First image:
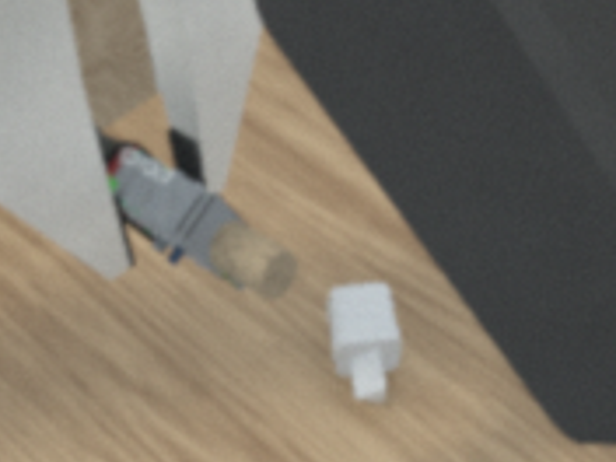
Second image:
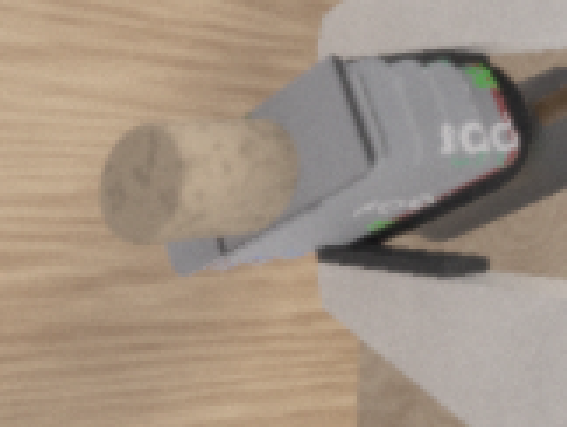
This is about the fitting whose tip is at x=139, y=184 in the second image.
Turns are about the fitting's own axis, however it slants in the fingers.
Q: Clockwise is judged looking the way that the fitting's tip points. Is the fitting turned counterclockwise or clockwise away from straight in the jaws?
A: Clockwise
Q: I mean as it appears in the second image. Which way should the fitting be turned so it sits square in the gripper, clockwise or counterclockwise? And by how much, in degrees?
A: Clockwise, 24 degrees
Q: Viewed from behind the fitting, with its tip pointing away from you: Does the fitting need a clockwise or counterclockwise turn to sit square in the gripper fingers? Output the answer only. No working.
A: Counterclockwise
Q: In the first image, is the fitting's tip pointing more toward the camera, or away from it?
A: Toward
